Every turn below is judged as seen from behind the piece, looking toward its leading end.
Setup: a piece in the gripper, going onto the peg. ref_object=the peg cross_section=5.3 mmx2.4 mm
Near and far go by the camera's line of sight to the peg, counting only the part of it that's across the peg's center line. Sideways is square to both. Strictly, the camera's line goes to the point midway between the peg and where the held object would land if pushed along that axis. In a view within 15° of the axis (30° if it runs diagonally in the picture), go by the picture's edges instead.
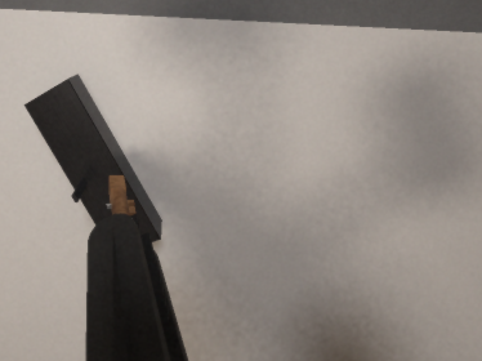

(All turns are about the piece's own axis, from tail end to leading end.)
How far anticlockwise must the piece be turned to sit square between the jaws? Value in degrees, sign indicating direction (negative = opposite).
+30.1
